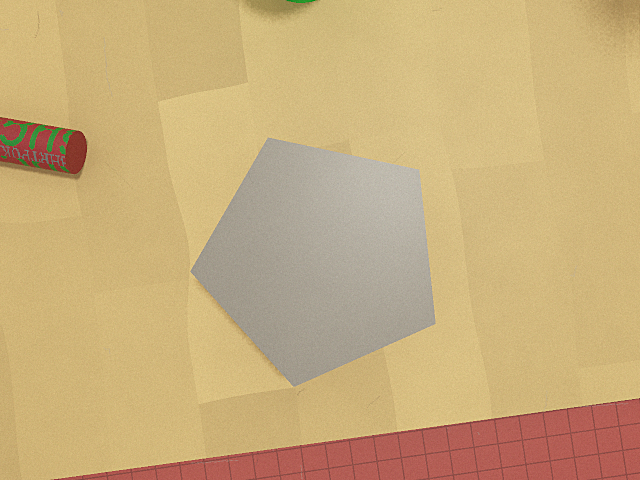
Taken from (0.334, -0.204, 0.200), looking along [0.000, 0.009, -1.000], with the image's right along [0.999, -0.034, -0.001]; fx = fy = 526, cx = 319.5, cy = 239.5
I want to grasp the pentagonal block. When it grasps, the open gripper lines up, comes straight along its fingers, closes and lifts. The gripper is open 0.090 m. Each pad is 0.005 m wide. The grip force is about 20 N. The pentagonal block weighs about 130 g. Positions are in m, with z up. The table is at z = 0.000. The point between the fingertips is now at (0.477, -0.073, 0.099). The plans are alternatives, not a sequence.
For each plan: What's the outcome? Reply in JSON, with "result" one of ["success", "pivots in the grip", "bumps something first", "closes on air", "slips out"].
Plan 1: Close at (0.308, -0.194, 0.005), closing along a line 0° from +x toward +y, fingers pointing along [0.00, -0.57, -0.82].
{"result": "bumps something first"}
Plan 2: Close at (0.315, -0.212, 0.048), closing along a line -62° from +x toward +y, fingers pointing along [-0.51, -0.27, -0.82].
{"result": "closes on air"}
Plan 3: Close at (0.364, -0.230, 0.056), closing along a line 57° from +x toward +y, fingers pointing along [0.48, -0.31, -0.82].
{"result": "closes on air"}
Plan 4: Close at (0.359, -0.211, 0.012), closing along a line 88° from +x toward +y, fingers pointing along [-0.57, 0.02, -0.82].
{"result": "success"}
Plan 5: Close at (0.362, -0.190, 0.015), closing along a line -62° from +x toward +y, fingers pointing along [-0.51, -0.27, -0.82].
{"result": "slips out"}
